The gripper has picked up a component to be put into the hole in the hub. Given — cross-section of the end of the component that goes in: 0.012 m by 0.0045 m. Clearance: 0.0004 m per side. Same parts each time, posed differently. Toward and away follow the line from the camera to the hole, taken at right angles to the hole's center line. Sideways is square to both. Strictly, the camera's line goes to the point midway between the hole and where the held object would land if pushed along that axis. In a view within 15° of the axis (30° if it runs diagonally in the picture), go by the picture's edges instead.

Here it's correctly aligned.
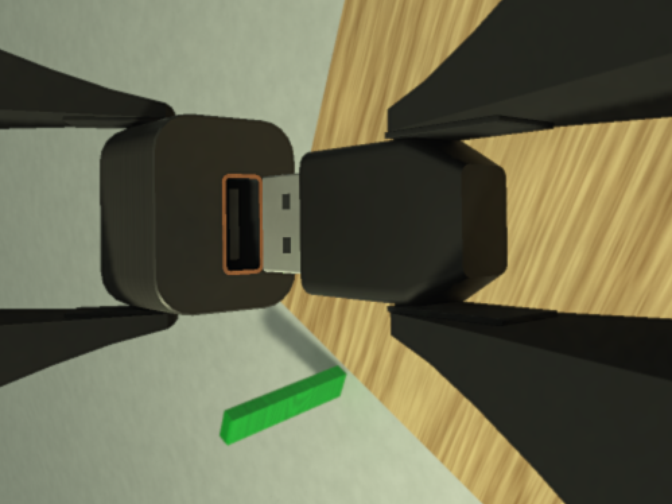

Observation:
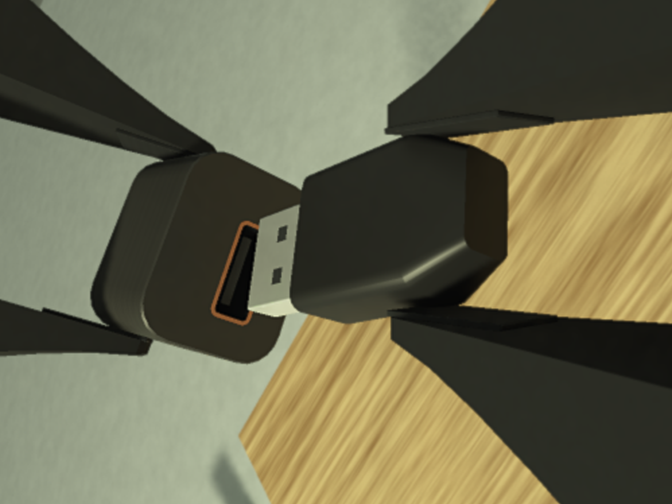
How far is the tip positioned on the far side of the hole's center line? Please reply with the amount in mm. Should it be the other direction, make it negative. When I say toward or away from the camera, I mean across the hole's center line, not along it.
-2.3
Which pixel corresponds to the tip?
x=267, y=267
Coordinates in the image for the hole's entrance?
x=244, y=272

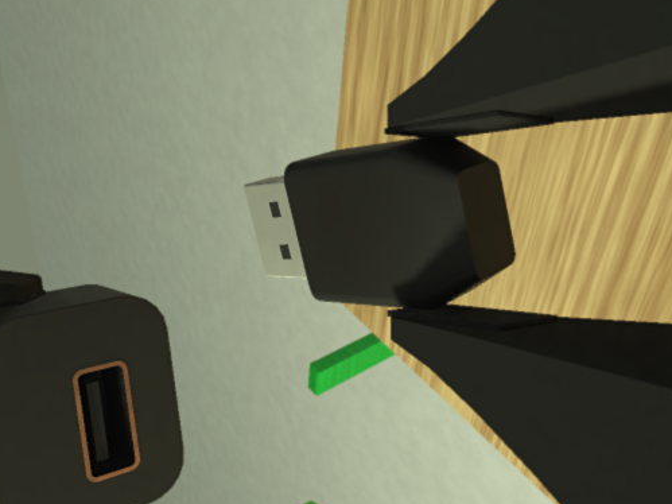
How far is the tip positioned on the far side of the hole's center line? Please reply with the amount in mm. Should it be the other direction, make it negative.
7.7
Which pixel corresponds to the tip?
x=268, y=226
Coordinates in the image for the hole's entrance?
x=107, y=420
